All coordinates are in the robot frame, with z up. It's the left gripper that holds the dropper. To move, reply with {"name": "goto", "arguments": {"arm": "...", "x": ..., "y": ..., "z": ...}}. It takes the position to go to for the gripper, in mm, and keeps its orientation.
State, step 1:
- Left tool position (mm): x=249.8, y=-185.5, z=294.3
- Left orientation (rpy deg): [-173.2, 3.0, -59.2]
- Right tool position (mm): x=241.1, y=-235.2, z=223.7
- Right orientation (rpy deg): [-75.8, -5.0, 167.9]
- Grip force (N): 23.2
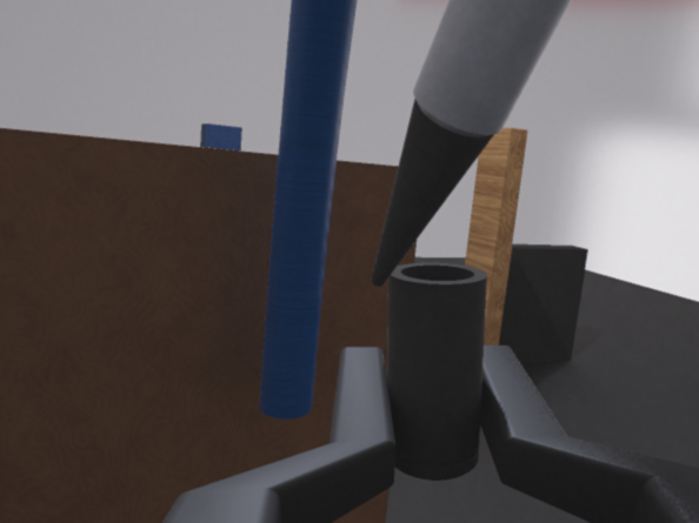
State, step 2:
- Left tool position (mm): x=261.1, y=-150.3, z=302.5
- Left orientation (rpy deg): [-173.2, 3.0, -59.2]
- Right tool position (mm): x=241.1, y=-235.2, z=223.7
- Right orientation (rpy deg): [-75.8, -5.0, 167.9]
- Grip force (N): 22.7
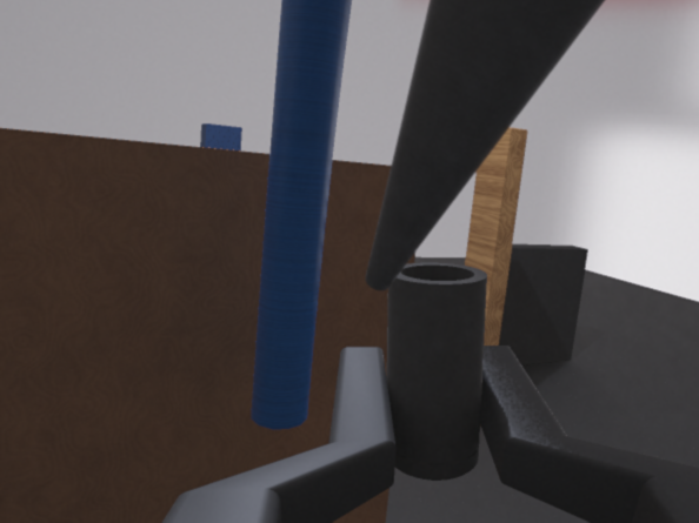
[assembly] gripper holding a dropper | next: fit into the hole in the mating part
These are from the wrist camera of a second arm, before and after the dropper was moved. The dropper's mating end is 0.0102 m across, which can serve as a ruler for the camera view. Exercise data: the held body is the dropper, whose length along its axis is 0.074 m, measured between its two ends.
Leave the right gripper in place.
{"name": "goto", "arguments": {"arm": "right", "x": 241.1, "y": -235.2, "z": 223.7}}
